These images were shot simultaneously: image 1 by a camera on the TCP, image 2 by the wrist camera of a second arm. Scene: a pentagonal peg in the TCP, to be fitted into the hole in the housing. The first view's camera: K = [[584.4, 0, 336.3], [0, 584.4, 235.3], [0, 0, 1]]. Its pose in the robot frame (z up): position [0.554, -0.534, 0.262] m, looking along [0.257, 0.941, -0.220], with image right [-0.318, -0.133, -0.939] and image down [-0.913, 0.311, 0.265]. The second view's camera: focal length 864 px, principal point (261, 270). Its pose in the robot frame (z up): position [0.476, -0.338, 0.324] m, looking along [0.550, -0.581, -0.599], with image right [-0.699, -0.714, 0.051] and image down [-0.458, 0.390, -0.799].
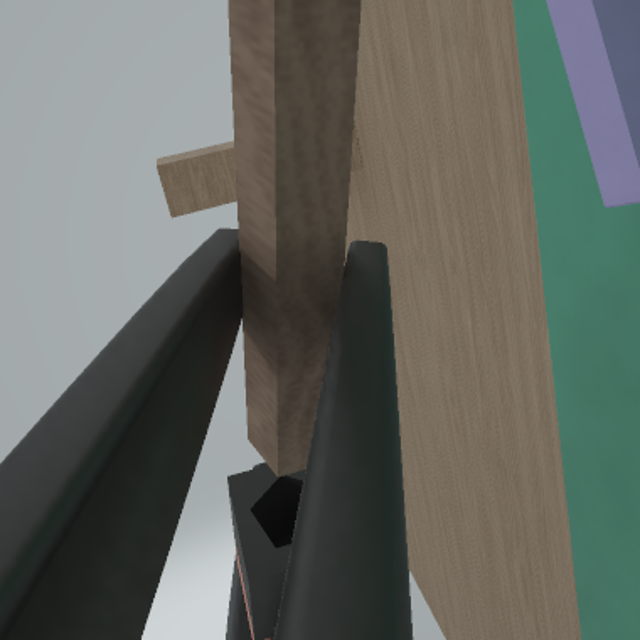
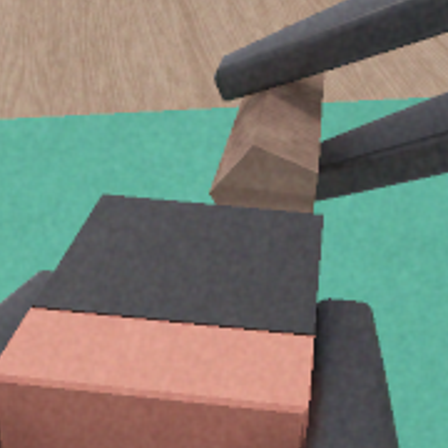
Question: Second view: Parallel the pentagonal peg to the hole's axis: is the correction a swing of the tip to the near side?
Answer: No
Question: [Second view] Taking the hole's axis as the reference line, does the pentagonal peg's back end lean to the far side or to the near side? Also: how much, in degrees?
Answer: 2 degrees to the far side
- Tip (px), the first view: (294, 439)
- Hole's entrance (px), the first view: (291, 509)
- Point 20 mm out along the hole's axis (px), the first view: (290, 450)
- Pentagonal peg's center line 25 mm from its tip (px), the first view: (295, 337)
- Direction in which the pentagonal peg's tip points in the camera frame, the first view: [-0.05, 0.86, 0.51]
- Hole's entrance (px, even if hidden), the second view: (209, 296)
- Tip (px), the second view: (266, 200)
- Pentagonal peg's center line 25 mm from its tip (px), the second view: (277, 143)
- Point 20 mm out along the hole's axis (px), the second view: (230, 223)
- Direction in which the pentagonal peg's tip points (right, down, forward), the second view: [-0.08, 0.46, -0.88]
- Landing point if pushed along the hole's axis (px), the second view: (245, 298)
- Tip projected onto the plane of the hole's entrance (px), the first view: (296, 527)
